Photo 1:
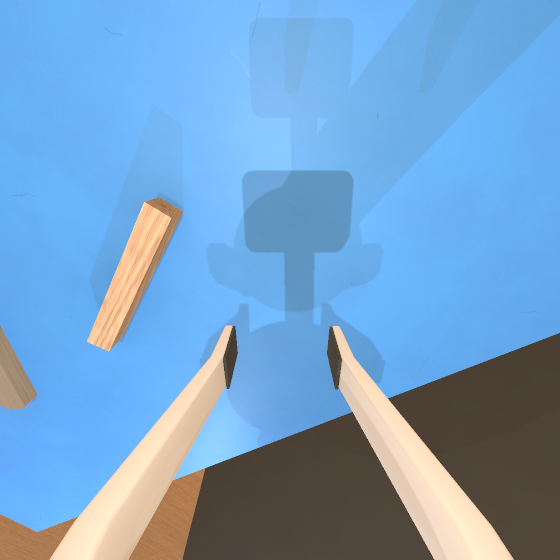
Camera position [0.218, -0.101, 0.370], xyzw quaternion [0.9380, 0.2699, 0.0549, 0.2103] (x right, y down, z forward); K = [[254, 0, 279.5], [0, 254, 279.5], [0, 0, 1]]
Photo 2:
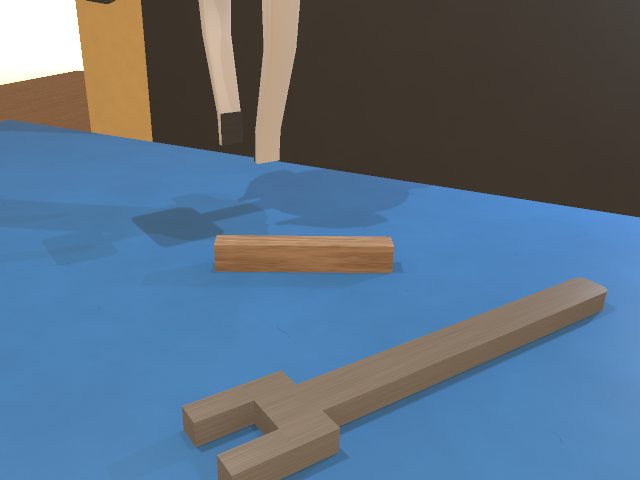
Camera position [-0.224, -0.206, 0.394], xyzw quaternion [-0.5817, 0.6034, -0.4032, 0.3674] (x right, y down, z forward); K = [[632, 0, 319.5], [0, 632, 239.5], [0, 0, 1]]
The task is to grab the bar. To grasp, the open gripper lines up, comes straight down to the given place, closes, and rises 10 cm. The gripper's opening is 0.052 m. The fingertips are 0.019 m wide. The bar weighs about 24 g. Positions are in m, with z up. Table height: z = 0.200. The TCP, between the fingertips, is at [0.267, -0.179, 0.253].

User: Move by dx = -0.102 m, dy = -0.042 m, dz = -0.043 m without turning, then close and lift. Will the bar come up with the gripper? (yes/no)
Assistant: yes

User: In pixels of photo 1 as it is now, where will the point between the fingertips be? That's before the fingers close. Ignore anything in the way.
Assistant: [126, 278]

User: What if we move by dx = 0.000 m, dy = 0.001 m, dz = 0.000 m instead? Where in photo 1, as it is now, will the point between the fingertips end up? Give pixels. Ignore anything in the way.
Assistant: [283, 338]

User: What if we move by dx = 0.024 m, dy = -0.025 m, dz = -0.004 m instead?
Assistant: [293, 378]

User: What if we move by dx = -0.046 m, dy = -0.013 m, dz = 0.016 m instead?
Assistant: [188, 338]

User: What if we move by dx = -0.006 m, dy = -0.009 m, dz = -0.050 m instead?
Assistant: [269, 302]

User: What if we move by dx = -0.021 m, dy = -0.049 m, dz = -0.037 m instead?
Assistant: [224, 341]

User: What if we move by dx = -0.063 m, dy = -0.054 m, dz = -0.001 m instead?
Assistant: [144, 354]

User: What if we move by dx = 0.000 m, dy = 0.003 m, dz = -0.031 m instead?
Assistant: [284, 307]

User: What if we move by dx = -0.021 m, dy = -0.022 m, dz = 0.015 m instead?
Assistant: [226, 368]
